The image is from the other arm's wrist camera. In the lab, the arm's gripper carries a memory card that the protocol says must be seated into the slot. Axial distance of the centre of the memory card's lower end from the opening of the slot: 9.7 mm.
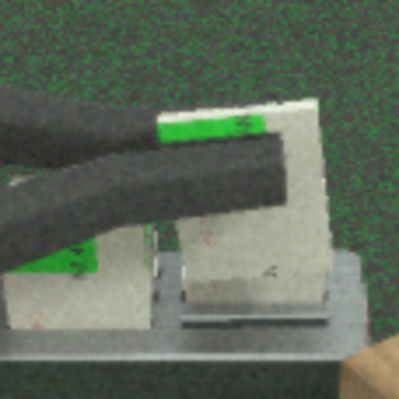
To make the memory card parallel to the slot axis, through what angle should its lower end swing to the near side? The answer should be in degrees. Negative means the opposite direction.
+6
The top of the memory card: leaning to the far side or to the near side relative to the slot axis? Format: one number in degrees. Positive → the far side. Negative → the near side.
-6
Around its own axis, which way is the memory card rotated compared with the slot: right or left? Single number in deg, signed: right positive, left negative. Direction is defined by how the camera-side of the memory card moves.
0
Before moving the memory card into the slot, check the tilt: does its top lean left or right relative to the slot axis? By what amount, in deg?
left, 6 degrees
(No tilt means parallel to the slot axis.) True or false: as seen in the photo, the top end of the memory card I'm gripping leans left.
True
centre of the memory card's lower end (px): (260,273)
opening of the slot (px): (253,321)
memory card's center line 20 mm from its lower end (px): (245,175)
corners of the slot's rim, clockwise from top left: (181,316), (327,316), (327,325), (180,326)
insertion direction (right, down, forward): [0.04, 0.82, 0.58]
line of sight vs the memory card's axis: 50 degrees
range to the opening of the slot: 23.4 cm
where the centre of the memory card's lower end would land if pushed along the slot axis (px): (260,321)
